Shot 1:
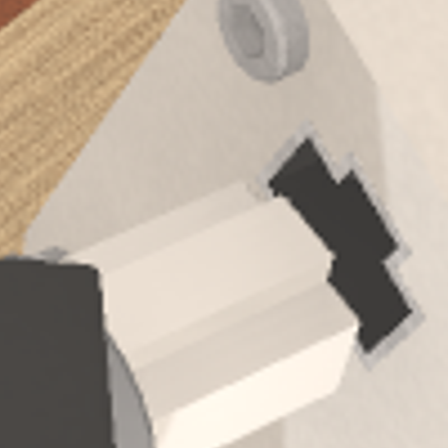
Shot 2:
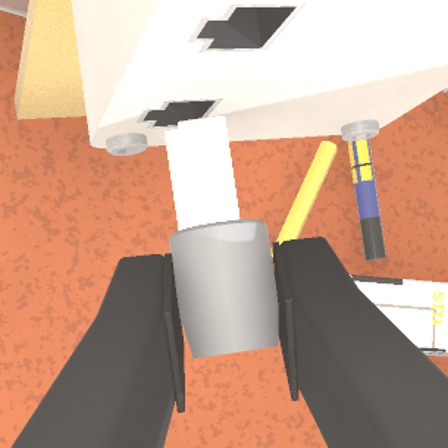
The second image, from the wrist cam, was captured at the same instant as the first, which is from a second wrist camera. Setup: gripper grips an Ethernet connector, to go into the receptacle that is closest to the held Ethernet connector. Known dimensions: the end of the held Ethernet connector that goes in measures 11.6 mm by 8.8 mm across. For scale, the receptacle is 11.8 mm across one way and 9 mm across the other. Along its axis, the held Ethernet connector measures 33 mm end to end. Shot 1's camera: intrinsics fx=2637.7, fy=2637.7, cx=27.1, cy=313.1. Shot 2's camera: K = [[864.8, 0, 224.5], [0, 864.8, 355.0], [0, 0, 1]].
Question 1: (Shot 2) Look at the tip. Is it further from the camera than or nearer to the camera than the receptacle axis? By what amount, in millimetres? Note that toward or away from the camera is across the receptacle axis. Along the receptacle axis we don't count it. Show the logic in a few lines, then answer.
Shot 2: tip at (202, 128), receptacle at (183, 113)
Shot 1: tip at (292, 283), receptacle at (338, 246)
Let g be the gap along the axis, d the offset away from shot 2's camera, and s the offset to the right in shot 2
s ≈ 2.5 mm
In shot 2 it looks 2.4 mm out along the axis: 0.96 g + 0.27 d = 2.4
In shot 1 it looks 0.9 mm across the axis (down is positive): -0.88 d + 0.47 s = 0.9
Solving: g = 2.4 mm, d = 0.3 mm
Answer: 0.3 mm further
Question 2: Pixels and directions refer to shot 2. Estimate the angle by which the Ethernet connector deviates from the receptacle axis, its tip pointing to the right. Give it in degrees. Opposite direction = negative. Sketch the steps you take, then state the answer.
Tip at (202, 128)
30 mm back along its center line: (232, 331)
If it were straight, that would be at (229, 331)
The difference has a component of 2.9 px to the right
At about 6.83 px/mm, that's 2.9 / 6.83 = 0.4 mm
Its back end leans asin(0.4 / 30) = 1° that way, so its tip points to the left
Answer: -1
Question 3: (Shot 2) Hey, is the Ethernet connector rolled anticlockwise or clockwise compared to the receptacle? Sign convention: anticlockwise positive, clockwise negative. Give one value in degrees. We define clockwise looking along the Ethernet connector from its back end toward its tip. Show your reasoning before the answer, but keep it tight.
Across its tip, its midline runs from (172, 132) to (232, 124)
Matched to the receptacle, that would run from (173, 130) to (231, 126)
So it's rolled about 17° anticlockwise
Answer: 17
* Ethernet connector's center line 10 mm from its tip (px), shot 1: (151, 349)
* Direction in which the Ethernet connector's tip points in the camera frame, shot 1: [0.84, -0.38, 0.40]
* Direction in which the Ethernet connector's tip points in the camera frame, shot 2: [-0.15, -0.99, 0.00]
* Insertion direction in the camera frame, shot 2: [-0.13, -0.99, 0.00]
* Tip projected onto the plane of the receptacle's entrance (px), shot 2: (200, 112)
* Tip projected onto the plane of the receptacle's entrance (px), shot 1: (325, 268)
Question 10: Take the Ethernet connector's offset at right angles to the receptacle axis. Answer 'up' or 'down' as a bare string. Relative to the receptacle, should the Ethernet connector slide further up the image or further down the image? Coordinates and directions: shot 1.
up
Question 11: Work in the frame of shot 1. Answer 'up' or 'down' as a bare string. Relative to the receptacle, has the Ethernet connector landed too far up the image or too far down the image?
down
